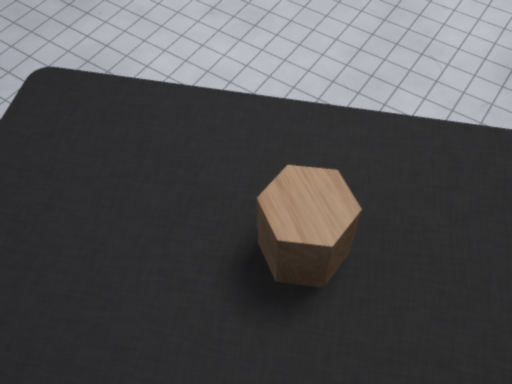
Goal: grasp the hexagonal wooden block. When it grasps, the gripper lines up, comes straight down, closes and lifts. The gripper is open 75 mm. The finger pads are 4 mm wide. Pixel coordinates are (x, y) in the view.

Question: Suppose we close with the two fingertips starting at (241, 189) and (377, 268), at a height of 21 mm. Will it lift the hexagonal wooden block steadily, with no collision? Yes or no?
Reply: Yes
